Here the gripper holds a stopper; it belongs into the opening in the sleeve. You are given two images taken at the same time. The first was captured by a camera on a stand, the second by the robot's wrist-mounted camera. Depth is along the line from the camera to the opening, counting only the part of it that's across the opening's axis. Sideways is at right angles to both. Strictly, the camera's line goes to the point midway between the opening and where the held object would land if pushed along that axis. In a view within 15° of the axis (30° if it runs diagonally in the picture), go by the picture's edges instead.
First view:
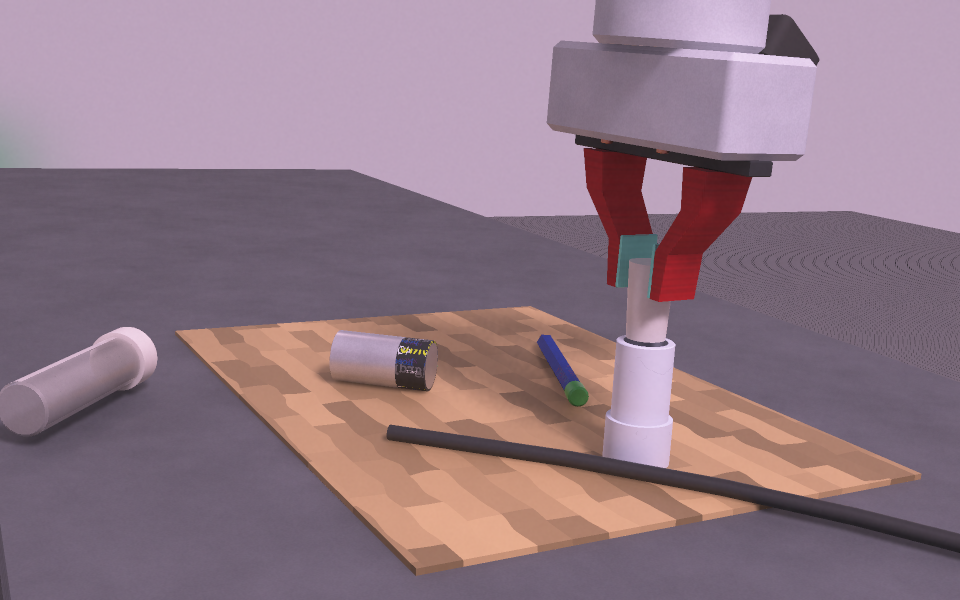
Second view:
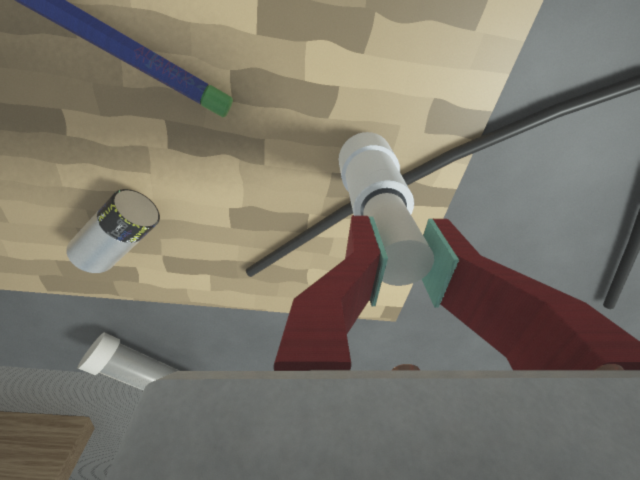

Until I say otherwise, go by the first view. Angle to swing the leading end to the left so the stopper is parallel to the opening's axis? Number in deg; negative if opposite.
0
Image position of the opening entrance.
(645, 341)
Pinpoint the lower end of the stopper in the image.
(645, 337)
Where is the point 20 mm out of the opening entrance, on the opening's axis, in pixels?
(649, 295)
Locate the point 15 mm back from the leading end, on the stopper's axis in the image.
(648, 303)
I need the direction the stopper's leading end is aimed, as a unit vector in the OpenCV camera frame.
[-0.06, 0.98, 0.21]
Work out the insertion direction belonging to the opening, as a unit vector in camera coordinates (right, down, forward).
[-0.05, 0.98, 0.22]
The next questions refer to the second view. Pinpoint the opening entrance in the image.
(383, 208)
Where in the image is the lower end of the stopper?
(384, 211)
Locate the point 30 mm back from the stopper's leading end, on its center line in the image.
(401, 259)
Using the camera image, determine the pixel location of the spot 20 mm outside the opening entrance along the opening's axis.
(394, 237)
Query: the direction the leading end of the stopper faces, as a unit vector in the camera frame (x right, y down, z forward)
[-0.02, -0.59, 0.81]
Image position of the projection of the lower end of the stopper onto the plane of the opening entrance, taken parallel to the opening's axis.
(383, 209)
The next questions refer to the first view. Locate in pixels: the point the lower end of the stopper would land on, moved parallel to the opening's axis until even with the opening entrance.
(645, 341)
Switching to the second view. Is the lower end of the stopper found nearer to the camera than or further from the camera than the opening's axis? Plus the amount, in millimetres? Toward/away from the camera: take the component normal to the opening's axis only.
0 mm
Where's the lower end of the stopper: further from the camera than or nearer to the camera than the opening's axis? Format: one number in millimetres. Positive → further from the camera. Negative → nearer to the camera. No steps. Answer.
0
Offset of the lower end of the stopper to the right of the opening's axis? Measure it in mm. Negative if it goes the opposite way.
0
